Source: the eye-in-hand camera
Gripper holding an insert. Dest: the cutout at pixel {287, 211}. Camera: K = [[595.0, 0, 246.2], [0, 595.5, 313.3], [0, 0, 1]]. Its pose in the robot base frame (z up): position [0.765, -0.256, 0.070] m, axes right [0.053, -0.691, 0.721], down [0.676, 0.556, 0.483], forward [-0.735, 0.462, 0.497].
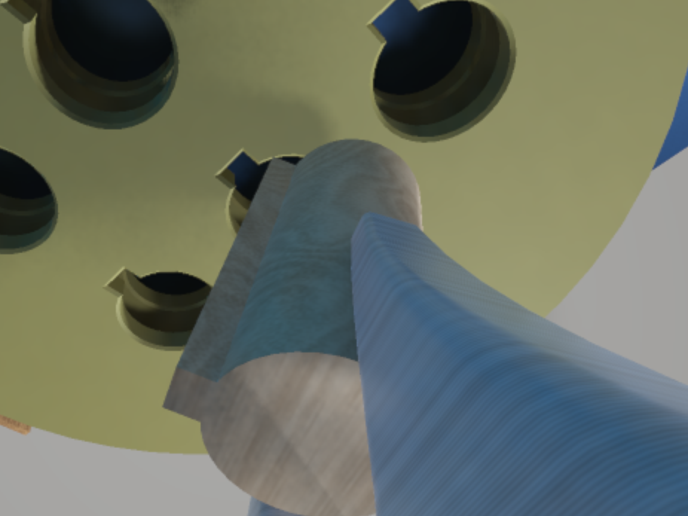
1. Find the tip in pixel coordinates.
(350, 205)
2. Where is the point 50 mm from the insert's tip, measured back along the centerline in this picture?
(330, 333)
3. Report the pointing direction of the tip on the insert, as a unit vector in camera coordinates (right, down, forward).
[0.20, -0.57, 0.79]
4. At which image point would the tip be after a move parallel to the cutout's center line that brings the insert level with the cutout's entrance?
(335, 161)
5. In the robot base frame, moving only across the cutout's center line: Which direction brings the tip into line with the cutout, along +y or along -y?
+y
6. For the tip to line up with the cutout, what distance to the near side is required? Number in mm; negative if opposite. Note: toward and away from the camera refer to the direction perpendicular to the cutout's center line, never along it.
-10.8
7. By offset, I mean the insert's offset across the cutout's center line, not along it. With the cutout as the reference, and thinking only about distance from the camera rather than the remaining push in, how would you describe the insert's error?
Closer to the camera than the target
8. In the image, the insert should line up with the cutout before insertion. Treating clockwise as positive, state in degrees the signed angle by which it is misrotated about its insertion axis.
-26°
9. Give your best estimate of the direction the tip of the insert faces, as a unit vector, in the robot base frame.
[-0.96, -0.09, 0.26]
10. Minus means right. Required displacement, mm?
15.6 mm
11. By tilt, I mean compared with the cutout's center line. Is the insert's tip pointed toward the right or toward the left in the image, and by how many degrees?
Toward the right, 12°
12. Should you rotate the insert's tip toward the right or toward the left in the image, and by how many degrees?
Toward the left, 12°
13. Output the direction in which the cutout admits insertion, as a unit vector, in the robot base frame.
[-1.00, 0.00, 0.00]
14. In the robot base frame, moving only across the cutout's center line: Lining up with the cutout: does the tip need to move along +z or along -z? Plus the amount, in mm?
+z, 1.7 mm
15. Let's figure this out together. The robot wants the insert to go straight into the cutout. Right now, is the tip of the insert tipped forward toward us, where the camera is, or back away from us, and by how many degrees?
Back away from us, 11 degrees.
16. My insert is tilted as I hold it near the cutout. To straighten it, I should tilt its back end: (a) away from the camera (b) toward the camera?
a
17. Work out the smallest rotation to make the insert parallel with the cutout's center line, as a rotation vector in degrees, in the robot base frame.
[0, -15, -5]
